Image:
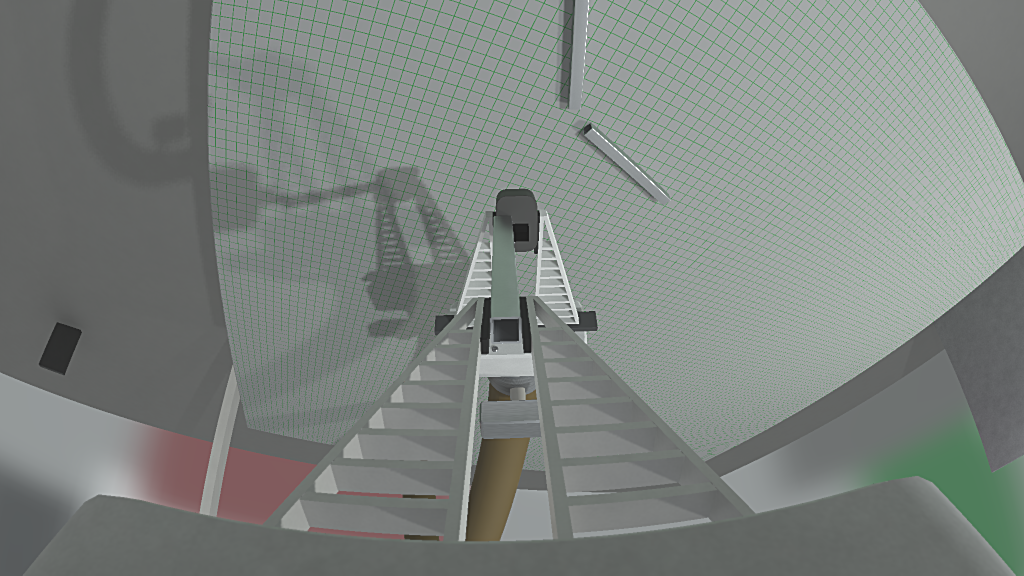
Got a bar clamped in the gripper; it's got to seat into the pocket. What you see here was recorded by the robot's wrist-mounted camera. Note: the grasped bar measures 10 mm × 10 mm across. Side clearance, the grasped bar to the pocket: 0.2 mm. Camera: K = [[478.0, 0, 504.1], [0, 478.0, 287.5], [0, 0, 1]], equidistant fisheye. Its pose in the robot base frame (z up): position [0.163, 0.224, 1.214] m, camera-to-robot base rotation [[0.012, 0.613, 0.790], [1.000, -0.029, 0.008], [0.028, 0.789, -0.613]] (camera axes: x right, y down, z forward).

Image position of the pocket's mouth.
(519, 232)
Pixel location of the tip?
(502, 224)
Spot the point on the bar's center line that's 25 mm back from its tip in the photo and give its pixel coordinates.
(503, 239)
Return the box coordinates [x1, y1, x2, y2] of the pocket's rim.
[509, 223, 528, 241]
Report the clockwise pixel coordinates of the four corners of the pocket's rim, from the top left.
(509, 223), (528, 223), (528, 241), (510, 241)
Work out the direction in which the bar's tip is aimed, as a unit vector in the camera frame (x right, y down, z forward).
[-0.01, -0.41, 0.91]
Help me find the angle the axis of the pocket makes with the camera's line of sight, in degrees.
15
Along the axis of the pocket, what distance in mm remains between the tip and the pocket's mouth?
0.4 mm
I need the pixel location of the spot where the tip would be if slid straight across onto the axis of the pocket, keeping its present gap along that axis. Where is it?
(519, 232)
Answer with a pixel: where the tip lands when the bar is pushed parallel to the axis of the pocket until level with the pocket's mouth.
(502, 224)
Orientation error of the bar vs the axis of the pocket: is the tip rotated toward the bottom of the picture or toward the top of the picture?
up
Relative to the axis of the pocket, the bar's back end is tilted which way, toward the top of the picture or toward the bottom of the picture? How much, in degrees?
3° down
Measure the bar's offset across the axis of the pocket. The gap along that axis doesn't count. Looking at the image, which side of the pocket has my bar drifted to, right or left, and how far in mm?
Left, 9.2 mm
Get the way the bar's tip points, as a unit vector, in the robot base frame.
[0.46, 0.01, -0.89]
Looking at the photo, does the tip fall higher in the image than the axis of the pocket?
yes
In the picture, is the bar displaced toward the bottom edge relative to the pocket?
No
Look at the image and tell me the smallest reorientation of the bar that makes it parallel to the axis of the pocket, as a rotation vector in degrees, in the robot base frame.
[0, -3, 0]
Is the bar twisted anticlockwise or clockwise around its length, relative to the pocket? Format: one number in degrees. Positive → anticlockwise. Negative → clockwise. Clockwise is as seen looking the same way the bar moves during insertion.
0
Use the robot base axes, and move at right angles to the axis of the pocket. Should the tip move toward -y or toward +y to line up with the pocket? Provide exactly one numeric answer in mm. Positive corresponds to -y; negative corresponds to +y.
-9.0
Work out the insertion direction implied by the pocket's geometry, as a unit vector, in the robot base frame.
[0.51, 0.01, -0.86]
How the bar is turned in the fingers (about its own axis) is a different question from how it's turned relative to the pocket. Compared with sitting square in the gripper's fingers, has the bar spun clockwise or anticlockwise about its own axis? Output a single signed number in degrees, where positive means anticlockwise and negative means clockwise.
0
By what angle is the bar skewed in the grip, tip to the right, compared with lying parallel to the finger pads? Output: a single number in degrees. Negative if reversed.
0
